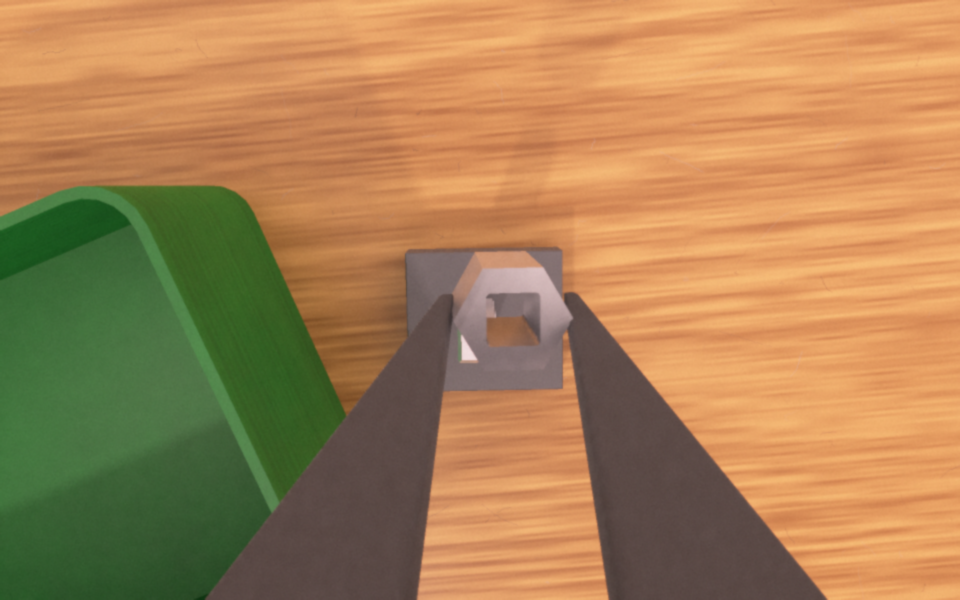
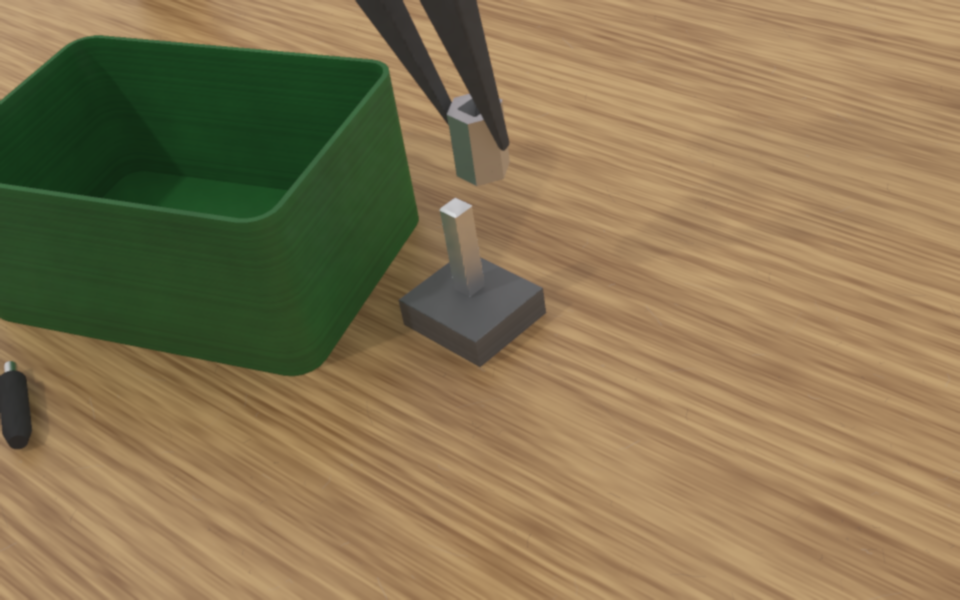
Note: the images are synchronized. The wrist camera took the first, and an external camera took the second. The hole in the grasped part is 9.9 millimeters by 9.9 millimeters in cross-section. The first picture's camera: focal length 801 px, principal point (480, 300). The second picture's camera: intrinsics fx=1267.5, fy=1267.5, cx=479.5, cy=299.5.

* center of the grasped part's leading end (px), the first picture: (500, 294)
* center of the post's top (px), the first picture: (478, 343)
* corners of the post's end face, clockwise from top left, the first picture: (460, 327), (494, 326), (495, 360), (461, 360)
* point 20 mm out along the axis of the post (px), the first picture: (478, 362)
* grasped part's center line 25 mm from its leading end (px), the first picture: (511, 315)
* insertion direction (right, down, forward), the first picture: [-0.01, -0.14, 0.99]
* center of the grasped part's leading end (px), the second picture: (483, 169)
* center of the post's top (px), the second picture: (455, 205)
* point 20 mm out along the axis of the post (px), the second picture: (447, 164)
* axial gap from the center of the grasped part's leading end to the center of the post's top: 11.5 mm
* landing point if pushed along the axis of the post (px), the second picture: (487, 193)
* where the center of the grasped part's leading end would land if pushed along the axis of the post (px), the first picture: (498, 288)
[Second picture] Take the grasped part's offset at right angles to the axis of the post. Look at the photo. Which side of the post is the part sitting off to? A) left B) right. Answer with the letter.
B
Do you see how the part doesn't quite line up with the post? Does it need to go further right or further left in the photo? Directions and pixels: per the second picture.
It needs to go further left.
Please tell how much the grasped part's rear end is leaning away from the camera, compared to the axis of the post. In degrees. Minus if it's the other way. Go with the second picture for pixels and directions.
-2.6
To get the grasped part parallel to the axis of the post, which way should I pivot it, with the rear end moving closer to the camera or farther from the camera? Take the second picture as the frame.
farther
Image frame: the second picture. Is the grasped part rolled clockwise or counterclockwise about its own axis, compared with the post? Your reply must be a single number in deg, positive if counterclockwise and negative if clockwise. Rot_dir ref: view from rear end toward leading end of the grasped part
0.0
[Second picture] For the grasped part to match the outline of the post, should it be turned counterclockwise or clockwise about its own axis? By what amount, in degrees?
0.0 degrees
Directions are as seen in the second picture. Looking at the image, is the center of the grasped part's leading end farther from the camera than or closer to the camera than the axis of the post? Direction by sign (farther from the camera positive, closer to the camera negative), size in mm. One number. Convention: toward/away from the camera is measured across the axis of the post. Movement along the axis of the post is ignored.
+4.7
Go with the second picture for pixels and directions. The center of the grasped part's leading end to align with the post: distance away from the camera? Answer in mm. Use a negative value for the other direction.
-4.7
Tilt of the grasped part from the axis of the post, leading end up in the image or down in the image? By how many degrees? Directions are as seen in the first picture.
up, 1.0 degrees
